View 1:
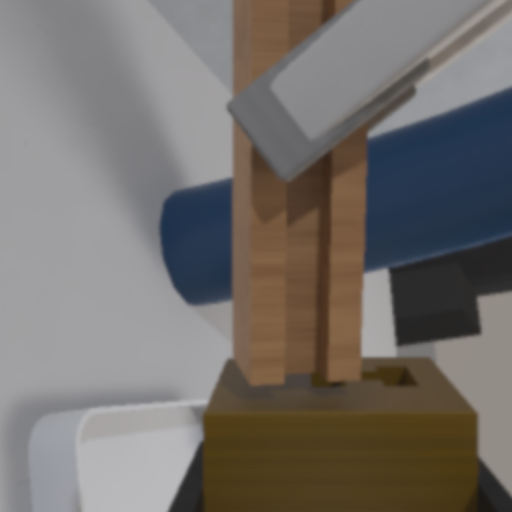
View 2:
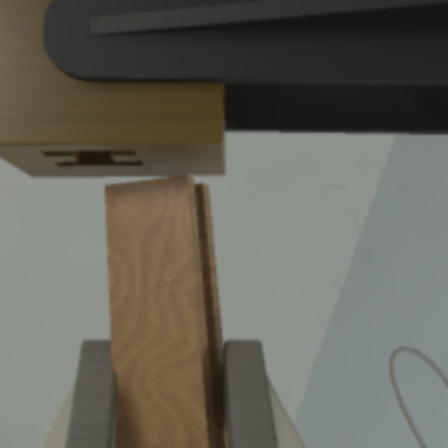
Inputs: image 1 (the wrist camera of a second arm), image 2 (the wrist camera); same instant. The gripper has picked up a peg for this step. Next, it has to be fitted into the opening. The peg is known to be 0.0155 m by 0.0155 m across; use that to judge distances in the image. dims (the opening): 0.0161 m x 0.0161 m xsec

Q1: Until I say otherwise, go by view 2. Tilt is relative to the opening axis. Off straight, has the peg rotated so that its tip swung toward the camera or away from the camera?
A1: Away from the camera
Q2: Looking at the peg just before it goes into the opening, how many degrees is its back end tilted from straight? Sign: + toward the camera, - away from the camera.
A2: +2°
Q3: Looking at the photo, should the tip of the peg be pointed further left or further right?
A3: It should be pointed further right.
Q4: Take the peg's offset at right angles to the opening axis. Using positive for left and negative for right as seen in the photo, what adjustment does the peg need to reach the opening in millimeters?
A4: +11.8 mm
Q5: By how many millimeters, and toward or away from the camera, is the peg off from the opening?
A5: 9.2 mm away from the camera.
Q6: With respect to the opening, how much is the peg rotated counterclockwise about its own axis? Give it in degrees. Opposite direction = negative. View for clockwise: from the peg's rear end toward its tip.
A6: 13
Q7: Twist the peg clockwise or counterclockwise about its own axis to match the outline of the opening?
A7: clockwise
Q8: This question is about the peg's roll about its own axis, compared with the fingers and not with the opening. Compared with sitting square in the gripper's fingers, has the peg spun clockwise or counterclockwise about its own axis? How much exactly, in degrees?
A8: 17° counterclockwise
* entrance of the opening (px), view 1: (361, 375)
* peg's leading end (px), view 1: (293, 367)
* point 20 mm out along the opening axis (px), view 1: (361, 248)
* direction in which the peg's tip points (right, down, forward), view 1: [-0.01, 0.99, 0.17]
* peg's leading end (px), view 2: (158, 185)
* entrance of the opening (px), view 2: (94, 158)
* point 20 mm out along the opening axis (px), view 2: (90, 278)
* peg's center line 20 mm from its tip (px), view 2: (166, 299)
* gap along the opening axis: 3.4 mm
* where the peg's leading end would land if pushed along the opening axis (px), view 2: (158, 167)
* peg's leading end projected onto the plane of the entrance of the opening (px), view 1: (293, 390)
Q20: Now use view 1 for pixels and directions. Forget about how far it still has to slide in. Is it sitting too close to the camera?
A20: Yes
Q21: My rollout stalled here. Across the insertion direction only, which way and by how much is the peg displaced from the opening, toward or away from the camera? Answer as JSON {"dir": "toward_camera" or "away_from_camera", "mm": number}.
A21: {"dir": "toward_camera", "mm": 10.9}
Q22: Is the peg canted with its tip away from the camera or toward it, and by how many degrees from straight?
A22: Tip away from the camera, 4°
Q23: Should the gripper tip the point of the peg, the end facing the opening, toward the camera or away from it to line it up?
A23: Toward the camera
